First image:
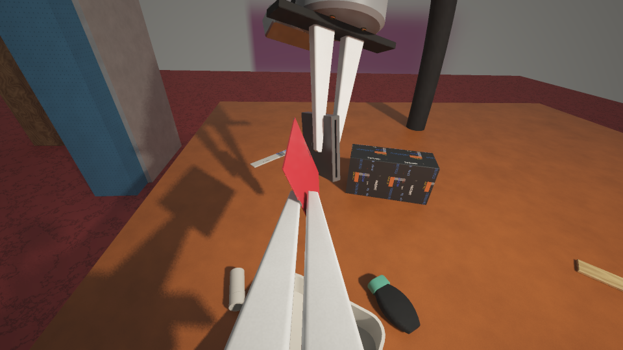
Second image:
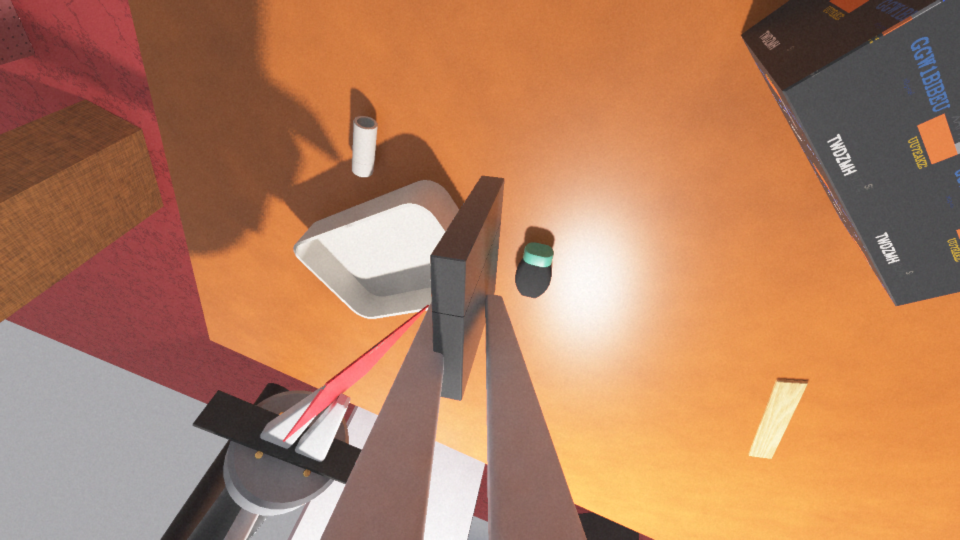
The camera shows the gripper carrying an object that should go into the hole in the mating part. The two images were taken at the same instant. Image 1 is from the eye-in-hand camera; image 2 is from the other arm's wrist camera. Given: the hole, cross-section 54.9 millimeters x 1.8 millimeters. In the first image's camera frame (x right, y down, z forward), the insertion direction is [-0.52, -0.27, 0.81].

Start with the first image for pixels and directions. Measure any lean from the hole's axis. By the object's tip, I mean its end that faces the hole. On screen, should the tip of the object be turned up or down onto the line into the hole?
down

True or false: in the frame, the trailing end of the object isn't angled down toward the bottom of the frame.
False

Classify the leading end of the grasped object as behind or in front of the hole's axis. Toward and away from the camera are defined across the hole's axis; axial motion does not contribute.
In front

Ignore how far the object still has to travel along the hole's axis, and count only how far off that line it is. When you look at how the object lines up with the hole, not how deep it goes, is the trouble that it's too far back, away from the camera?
No

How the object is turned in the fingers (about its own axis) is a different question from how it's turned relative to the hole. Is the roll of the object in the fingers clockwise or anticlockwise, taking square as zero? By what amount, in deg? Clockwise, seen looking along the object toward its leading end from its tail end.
Anticlockwise, 25 deg

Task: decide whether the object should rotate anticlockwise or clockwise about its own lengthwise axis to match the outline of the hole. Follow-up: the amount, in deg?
Clockwise, 20 deg

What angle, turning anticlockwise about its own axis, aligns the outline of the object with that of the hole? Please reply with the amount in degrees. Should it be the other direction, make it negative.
-20

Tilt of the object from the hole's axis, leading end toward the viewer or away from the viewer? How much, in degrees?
Away, 26 deg

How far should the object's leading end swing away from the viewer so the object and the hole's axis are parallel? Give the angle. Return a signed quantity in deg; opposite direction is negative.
-26
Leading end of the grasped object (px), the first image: (306, 146)
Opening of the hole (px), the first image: (336, 150)
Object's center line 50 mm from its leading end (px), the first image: (305, 176)
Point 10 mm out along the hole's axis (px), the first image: (342, 152)
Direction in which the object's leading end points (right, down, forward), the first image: [0.01, -0.50, 0.87]
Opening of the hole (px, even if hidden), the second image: (469, 334)
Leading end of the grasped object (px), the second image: (385, 338)
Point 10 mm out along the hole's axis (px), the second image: (469, 352)
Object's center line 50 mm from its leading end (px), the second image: (348, 381)
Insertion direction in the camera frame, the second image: [0.05, -0.84, -0.55]
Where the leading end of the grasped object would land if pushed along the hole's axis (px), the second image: (384, 336)
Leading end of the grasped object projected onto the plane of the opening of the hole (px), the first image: (306, 146)
